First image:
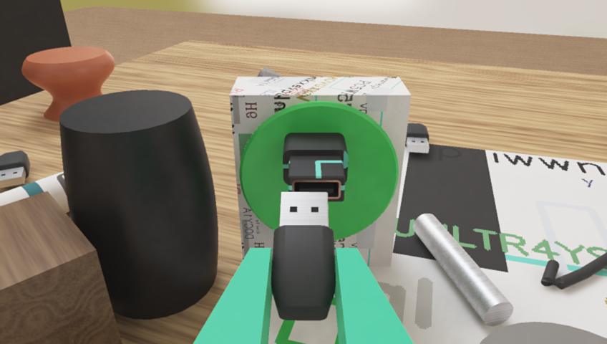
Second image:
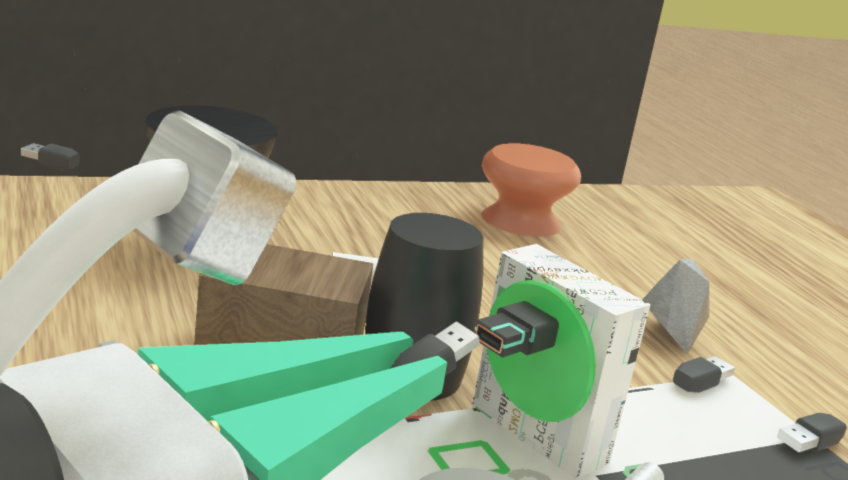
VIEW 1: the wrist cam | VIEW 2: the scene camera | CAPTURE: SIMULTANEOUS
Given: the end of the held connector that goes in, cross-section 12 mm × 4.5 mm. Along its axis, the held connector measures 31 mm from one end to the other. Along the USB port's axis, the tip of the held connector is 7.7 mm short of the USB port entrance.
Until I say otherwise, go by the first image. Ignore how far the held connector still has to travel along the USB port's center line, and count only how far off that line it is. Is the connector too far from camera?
No

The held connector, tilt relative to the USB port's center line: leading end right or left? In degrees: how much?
right, 1 degree

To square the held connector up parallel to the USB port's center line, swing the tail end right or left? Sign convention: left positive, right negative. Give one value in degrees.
-1

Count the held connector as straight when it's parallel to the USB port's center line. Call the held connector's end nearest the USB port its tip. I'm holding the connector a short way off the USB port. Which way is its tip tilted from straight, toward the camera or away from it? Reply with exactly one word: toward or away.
toward

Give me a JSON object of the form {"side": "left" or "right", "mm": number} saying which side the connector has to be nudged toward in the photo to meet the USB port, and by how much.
{"side": "right", "mm": 3.3}

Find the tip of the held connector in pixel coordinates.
[304, 196]

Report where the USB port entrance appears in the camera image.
[316, 189]

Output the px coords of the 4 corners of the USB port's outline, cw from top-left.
[294, 182], [339, 182], [338, 197], [294, 197]

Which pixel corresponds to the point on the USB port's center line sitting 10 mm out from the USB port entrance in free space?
[317, 209]

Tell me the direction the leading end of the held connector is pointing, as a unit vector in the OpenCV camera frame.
[0.01, -0.76, 0.65]

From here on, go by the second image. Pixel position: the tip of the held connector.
[468, 333]

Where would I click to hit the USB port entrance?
[489, 338]

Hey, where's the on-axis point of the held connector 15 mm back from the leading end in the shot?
[436, 354]

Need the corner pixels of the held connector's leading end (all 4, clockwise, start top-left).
[456, 321], [478, 335], [480, 345], [457, 330]

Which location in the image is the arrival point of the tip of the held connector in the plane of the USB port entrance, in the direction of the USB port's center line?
[483, 328]

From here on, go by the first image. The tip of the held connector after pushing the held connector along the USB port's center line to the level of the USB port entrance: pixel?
[304, 182]

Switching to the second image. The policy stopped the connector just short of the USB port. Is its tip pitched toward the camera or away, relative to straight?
Its tip is pitched toward the camera.
